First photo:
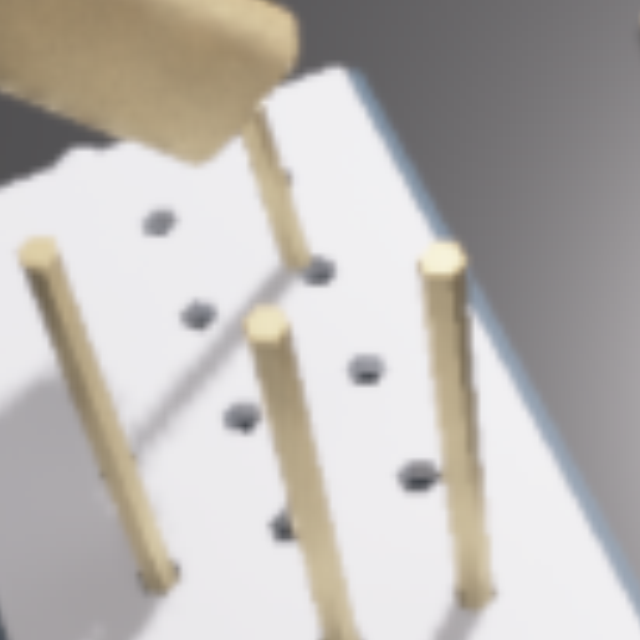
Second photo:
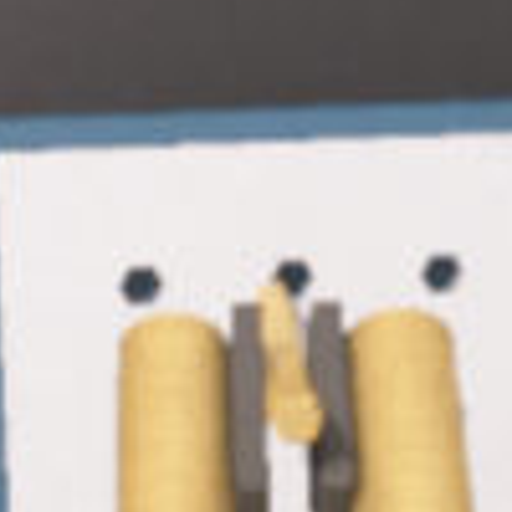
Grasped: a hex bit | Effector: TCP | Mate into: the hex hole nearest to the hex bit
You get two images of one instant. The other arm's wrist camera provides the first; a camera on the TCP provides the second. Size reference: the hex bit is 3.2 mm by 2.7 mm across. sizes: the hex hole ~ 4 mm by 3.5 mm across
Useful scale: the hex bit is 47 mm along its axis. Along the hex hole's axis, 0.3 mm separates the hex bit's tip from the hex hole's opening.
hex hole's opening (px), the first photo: [318, 271]
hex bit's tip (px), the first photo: [296, 260]
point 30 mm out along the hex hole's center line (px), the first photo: [275, 37]
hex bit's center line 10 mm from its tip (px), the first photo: [272, 186]
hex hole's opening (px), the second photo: [293, 280]
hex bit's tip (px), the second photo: [271, 299]
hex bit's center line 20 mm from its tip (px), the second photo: [280, 343]
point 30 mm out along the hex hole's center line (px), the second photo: [344, 316]
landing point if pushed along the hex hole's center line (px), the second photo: [270, 299]
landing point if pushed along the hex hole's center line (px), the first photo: [297, 262]
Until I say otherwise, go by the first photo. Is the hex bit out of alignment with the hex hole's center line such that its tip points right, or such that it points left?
right
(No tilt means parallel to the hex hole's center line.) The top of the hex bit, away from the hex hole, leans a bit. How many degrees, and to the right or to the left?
4° to the left
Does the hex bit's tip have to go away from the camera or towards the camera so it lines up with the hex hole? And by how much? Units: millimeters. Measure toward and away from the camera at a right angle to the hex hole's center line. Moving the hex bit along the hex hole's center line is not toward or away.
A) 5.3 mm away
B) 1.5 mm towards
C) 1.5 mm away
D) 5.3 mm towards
B
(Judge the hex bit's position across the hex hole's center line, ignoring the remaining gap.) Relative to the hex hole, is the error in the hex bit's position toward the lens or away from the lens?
Away from the lens
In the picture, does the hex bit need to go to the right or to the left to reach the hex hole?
It needs to go to the right.
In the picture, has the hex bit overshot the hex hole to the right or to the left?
It has overshot to the left.
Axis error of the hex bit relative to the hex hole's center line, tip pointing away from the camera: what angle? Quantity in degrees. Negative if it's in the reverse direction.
-3
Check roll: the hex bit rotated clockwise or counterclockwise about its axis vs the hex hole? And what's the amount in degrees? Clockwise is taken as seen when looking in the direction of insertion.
Can't tell exactly from this view: probably between 23° clockwise and 8° counterclockwise. A closer look or another angle would help.
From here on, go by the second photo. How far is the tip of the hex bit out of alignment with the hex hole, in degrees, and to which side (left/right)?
4 degrees, right
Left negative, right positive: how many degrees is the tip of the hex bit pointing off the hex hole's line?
4°
